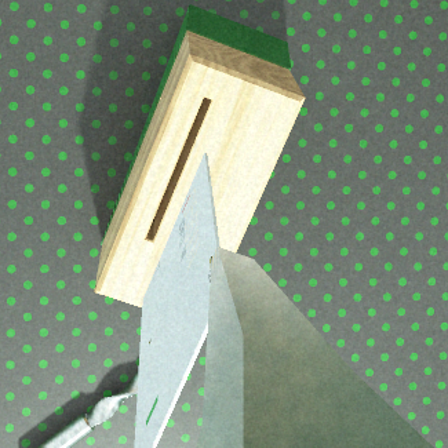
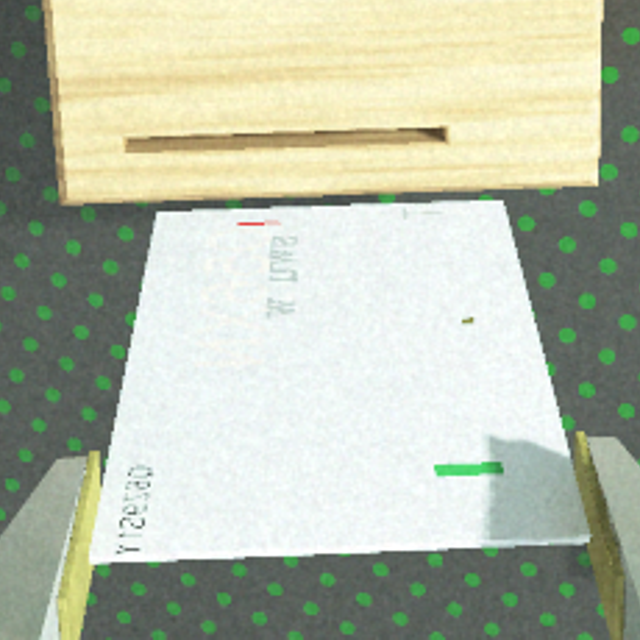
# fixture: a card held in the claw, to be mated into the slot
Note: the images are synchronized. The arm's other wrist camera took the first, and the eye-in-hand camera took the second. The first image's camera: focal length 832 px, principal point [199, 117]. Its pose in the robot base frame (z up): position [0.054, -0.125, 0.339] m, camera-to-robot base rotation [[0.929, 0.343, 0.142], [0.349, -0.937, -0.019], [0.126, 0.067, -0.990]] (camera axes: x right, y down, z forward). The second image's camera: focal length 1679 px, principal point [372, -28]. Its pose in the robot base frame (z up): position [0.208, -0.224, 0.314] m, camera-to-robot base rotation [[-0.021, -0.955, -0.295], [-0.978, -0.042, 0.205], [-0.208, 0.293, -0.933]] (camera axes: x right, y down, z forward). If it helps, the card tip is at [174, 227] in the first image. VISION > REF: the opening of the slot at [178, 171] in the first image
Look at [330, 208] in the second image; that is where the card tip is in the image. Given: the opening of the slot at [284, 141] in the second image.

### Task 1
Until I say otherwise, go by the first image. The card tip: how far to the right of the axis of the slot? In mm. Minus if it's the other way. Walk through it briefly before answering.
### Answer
Tip at [174, 227], slot at [178, 171]
Gap along the axis ≈ 30.3 mm
Pushed straight in, it lands at [173, 191]
Its miss has a component of 5.0 px to the left
Scale that way ≈ 2.87 px/mm
Offset = 5.0 / 2.87 = 1.7 mm
=> -1.7

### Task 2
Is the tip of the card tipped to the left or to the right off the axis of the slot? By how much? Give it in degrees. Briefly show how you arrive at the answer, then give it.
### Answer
Tip at [174, 227]
50 mm back along its center line: [175, 309]
If it were straight, that would be at [175, 309]
The difference has a component of 0.0 px to the left
At about 3.89 px/mm, that's 0.0 / 3.89 = 0.0 mm
Its rear end leans asin(0.0 / 50) = 0° that way
=> 0°

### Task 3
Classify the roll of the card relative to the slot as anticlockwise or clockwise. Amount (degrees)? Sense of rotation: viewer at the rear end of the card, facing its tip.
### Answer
0°

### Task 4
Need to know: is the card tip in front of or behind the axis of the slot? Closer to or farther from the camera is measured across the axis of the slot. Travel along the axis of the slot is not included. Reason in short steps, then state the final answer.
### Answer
The first image: tip at [174, 227], slot at [178, 171]
The second image: tip at [330, 208], slot at [284, 141]
Let g be the gap along the axis, d the offset away from the first image's camera, and s the offset to the right in the first image
s ≈ -1.8 mm
In the first image it looks 17.7 mm out along the axis: 0.36 g + 0.93 d + 0.01 s = 17.7
In the second image it looks 10.1 mm out along the axis: 0.39 g - 0.41 d - 0.83 s = 10.1
Solving: g = 29.9 mm, d = 7.5 mm
=> Behind
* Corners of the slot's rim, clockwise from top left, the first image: [204, 97], [212, 100], [153, 241], [145, 238]
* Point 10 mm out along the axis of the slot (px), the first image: [178, 181]
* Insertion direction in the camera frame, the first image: [-0.04, -0.29, 0.96]
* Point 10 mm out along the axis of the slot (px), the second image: [284, 164]
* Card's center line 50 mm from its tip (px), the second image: [335, 375]
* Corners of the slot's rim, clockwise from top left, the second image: [122, 139], [445, 128], [445, 143], [123, 154]
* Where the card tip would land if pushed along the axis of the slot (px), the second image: [328, 133]
